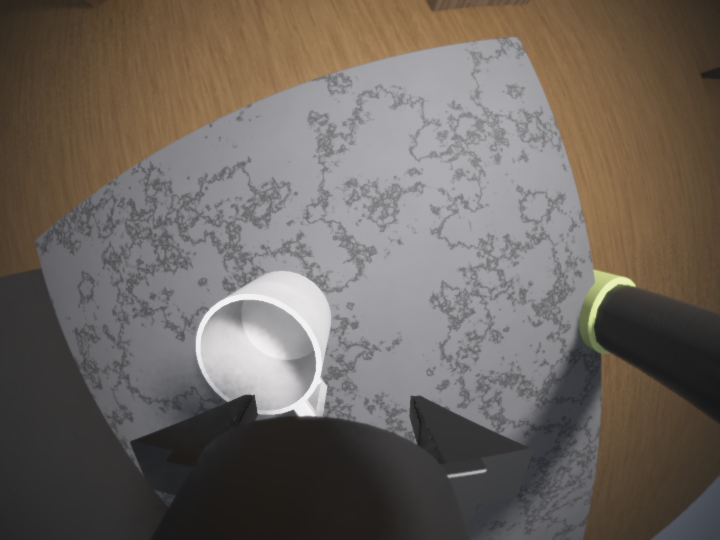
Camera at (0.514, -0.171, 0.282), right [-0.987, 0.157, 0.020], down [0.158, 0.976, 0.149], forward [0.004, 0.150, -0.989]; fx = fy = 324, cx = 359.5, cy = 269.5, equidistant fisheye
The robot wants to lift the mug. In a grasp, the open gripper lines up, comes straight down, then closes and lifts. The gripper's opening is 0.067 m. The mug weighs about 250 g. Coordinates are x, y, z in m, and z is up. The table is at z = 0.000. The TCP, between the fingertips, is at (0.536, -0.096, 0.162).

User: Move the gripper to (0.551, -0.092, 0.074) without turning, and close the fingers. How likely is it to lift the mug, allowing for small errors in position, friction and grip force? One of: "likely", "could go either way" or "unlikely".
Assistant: likely

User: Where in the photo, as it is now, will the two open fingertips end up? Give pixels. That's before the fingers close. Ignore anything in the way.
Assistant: (271, 344) and (367, 345)

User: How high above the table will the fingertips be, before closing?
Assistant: 0.074 m
